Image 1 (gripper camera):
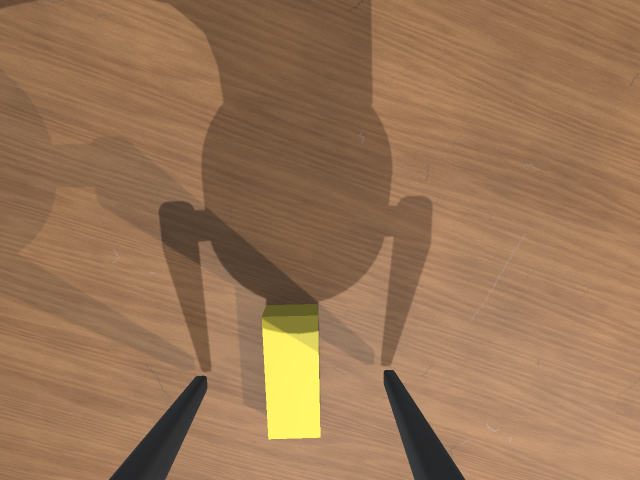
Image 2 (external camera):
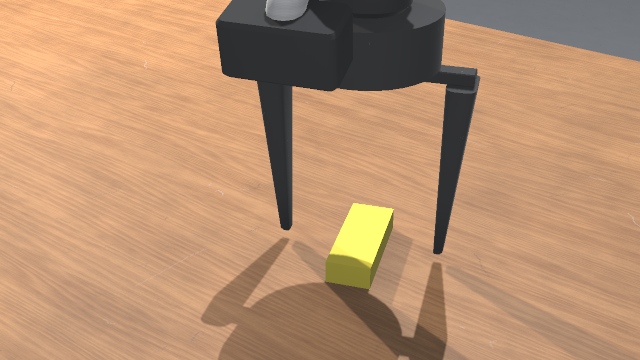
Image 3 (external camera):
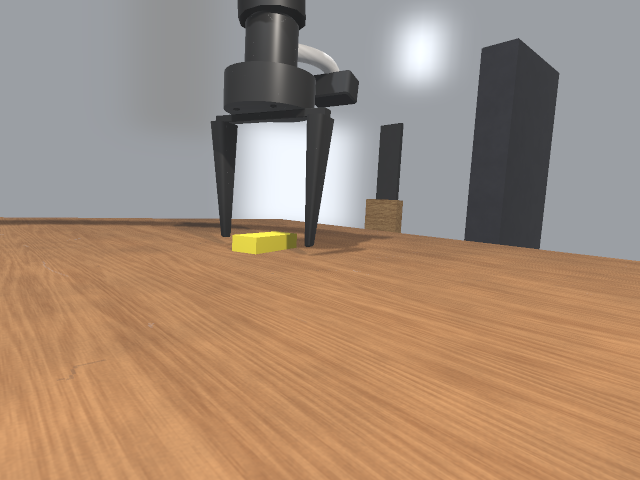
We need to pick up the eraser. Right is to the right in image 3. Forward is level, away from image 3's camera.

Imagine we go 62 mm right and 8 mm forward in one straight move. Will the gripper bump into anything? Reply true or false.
true
